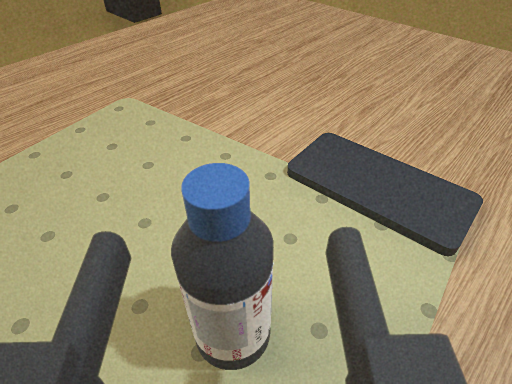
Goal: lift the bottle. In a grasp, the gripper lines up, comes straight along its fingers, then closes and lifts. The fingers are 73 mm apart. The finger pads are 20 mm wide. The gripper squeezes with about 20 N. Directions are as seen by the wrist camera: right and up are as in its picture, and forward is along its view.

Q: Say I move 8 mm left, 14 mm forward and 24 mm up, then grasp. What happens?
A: It's held firmly, and lifts cleanly.

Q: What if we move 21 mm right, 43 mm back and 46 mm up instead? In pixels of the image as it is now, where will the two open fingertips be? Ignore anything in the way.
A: (151, 91) and (442, 86)

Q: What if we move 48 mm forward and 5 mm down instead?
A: (162, 242) and (307, 239)

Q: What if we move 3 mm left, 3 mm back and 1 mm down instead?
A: (117, 252) and (320, 248)
